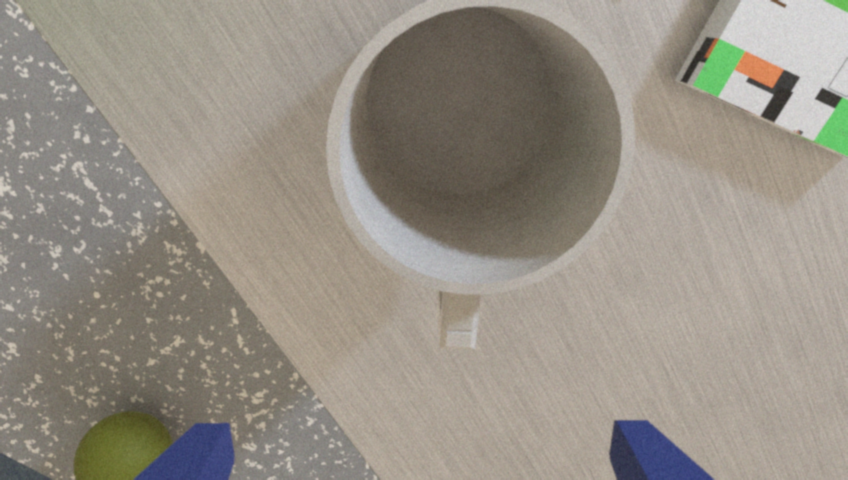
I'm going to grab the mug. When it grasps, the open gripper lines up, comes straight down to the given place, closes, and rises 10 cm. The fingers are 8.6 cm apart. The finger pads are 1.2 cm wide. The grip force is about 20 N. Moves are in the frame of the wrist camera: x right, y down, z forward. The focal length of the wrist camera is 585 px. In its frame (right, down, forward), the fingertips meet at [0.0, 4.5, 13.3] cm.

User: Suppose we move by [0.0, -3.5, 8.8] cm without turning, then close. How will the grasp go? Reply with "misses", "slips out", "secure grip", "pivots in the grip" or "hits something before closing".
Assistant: secure grip

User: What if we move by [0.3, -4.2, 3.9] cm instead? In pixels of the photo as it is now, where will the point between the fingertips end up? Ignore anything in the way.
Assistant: [433, 250]

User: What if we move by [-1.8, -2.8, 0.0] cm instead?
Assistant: [343, 315]

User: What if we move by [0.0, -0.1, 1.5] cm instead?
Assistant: [422, 414]

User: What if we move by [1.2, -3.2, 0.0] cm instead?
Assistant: [475, 297]
